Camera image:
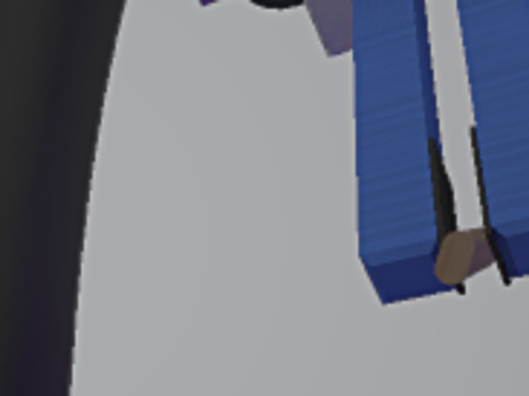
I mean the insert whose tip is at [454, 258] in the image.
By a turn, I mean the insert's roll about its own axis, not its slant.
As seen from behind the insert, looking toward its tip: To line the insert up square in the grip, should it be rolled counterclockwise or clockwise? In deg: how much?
Clockwise, 30 deg
